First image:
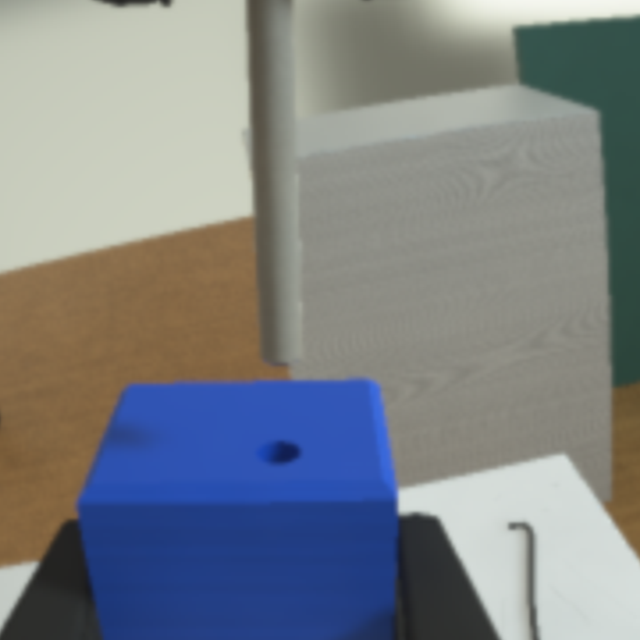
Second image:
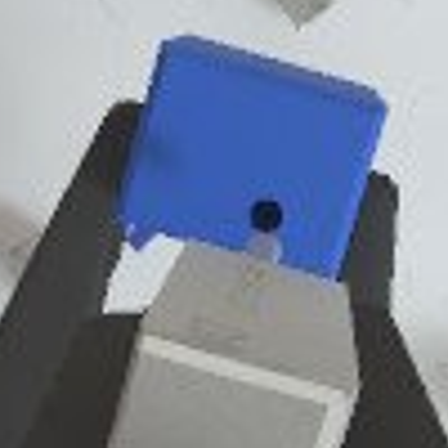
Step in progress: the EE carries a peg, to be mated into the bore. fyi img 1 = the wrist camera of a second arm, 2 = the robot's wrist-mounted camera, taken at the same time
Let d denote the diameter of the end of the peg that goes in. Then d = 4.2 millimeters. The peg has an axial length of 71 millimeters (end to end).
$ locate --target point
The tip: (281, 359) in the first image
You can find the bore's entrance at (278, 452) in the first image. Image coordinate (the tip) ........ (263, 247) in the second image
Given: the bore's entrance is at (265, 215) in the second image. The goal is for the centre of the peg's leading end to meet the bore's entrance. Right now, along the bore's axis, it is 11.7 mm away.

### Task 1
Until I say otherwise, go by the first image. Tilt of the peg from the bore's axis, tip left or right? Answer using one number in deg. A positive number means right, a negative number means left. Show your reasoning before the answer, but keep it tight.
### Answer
Tip at (281, 359)
30 mm back along its center line: (270, 50)
If it were straight, that would be at (272, 51)
The difference has a component of 1.5 px left
At about 11.35 px/mm, that's 1.5 / 11.35 = 0.1 mm
Its back end leans asin(0.1 / 30) = 0° that way
So: 0
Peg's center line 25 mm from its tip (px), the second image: (254, 294)
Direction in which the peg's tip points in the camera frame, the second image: [0.00, -0.14, 0.99]
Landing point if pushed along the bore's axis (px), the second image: (267, 229)
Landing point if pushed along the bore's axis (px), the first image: (285, 461)
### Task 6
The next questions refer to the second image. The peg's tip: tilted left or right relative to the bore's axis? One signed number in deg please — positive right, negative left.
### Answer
0
